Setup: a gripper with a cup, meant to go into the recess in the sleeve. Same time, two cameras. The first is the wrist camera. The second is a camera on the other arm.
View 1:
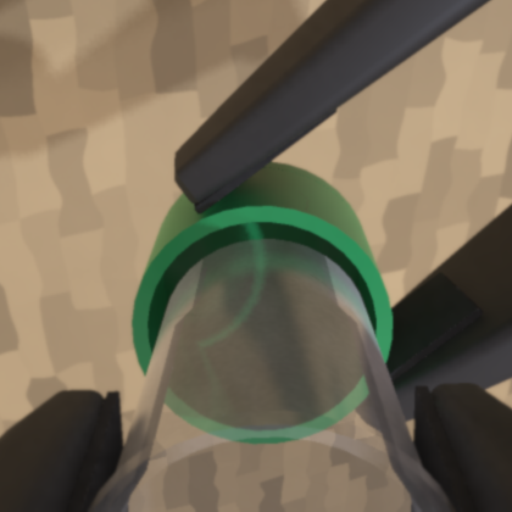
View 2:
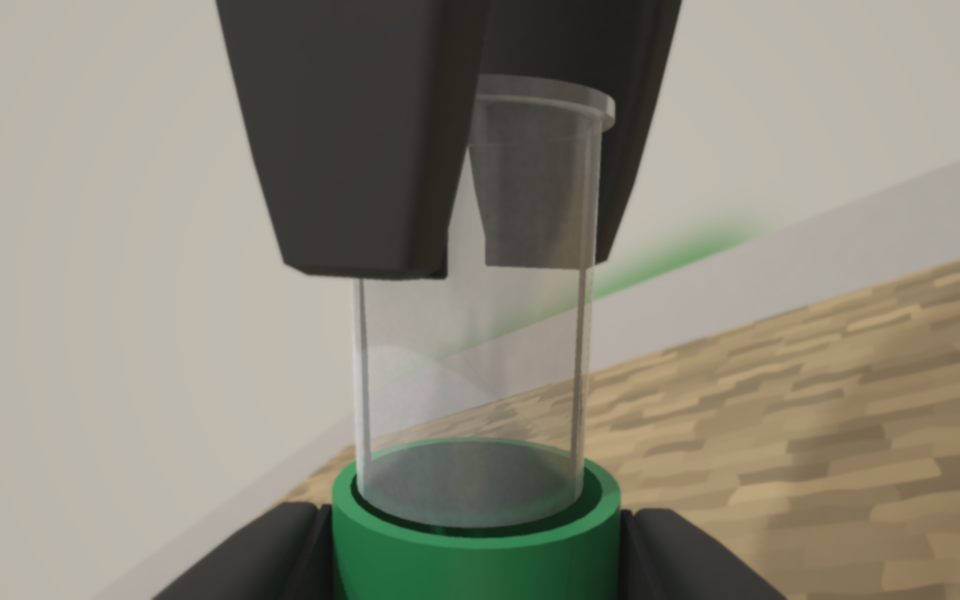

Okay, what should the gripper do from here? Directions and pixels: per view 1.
It's lined up and straight, so slide it straight in.
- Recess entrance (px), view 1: x=262, y=330
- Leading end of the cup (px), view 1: x=265, y=335
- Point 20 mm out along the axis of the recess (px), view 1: x=262, y=407
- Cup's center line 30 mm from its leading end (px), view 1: x=268, y=467
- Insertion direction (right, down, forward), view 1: [0.01, -0.25, 0.97]
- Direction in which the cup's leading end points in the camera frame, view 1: [0.01, -0.25, 0.97]
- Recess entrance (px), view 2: x=476, y=480
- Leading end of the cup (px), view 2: x=469, y=477
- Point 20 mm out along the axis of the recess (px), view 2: x=478, y=334
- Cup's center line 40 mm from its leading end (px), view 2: x=473, y=177
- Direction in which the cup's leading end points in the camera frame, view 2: [-0.01, 0.99, 0.10]
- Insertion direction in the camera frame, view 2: [-0.01, 0.99, 0.10]
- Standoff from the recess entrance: 0.4 mm
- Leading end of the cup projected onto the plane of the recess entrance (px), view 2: x=469, y=480
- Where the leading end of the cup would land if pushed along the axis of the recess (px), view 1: x=265, y=334
